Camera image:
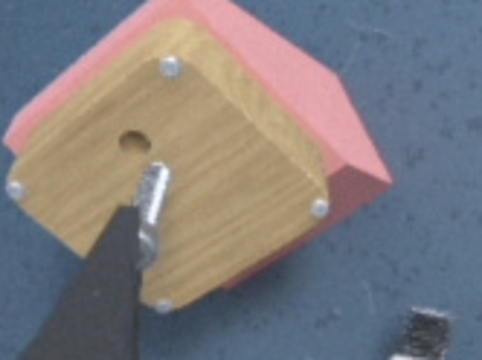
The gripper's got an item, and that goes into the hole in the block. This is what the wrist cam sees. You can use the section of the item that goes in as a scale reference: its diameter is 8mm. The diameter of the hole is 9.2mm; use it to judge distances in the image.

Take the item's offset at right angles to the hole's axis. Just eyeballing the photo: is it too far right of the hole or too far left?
It's too far right.

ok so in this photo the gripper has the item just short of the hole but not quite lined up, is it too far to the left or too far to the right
too far to the right

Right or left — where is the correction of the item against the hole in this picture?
Left

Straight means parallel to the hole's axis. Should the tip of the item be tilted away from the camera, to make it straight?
No

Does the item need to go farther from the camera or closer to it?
Closer to the camera, by 4.4 mm.

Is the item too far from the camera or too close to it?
Too far from the camera, by 4.4 mm.

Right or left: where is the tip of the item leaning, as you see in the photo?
right

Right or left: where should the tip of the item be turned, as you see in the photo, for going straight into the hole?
left

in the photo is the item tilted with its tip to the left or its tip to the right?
right
